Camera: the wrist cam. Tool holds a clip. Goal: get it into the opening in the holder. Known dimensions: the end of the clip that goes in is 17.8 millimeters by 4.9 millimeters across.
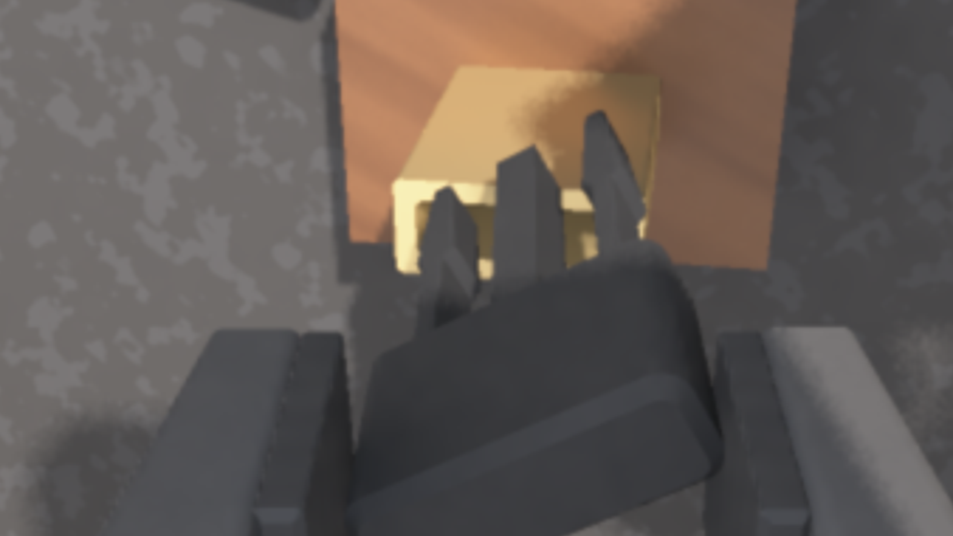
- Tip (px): (529, 174)
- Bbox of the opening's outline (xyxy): [414, 199, 623, 269]
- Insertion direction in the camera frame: [0.16, -0.48, 0.86]
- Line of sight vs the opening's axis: 28°
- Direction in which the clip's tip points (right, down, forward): [0.02, -0.50, 0.86]
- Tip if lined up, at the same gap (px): (512, 250)
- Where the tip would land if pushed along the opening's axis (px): (534, 160)

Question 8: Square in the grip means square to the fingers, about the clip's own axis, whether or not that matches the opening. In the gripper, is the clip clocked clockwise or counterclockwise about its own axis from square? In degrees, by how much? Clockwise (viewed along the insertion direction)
Counterclockwise, 28°

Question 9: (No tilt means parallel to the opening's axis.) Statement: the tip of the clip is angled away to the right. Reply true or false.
false

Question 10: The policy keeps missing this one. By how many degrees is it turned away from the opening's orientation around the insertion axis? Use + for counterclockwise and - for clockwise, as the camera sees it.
29°

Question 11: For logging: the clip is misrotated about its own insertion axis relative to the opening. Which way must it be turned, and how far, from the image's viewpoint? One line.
clockwise 29 degrees

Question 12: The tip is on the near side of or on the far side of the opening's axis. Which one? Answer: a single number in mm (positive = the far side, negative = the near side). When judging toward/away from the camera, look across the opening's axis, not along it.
-7.3

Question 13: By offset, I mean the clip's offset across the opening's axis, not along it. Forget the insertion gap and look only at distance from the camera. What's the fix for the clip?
Move it away from the camera.
